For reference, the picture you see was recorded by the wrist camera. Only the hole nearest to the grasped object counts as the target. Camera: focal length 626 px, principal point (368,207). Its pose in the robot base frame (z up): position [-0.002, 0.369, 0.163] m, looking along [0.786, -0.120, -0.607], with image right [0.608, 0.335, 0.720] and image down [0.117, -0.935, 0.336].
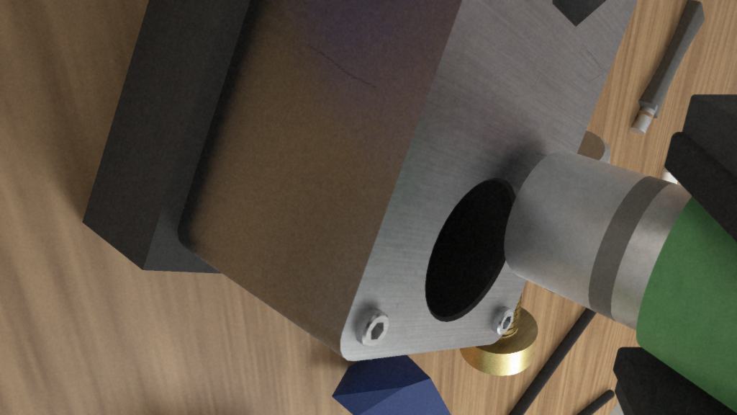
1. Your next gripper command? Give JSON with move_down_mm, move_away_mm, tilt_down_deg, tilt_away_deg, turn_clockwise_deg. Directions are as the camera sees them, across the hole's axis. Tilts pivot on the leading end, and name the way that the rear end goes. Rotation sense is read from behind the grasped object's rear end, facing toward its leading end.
{"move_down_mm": 10.5, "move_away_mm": -11.3, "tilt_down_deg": 0, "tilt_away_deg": 0, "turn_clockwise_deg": 0}
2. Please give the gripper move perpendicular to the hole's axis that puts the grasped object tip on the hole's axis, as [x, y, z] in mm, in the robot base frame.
[-12.2, -9.4, 0.0]
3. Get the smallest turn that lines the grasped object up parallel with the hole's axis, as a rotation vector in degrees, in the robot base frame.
[0, 0, 0]
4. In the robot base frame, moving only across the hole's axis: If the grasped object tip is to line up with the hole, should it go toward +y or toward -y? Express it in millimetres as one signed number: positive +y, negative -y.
-9
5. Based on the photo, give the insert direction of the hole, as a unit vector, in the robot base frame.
[0.00, 0.00, -1.00]
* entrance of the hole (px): (474,251)
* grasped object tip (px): (539,212)
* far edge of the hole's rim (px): (504,261)
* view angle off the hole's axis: 63°
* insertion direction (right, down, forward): [-0.72, -0.34, 0.61]
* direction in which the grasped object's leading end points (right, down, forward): [-0.72, -0.34, 0.61]
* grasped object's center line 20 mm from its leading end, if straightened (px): (651,255)
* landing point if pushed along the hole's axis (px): (525,207)
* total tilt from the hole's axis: 0°
